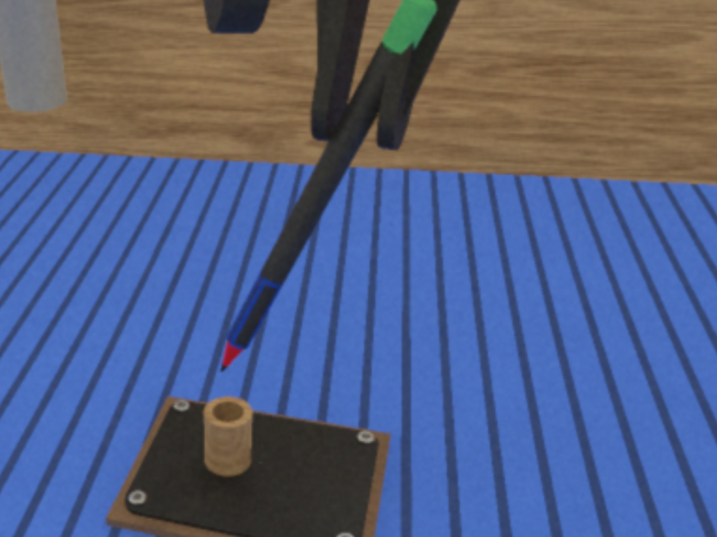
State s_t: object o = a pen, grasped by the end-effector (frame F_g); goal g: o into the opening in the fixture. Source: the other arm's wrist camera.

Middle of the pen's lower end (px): (221,371)
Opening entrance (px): (228,411)
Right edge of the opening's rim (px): (244,411)
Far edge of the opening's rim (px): (228,401)
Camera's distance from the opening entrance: 29.6 cm
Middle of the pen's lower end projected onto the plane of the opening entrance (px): (221,396)

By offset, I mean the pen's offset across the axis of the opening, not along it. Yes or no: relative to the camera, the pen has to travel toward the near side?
Yes

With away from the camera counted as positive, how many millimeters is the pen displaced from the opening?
9.3 mm

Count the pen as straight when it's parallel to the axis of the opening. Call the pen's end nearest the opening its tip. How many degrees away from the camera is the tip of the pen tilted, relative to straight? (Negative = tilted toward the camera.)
5°

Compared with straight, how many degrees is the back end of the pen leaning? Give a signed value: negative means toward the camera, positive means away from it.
-5°

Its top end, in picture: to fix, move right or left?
left

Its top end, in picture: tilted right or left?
right

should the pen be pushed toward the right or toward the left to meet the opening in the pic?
toward the right
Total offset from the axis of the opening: 9.7 mm
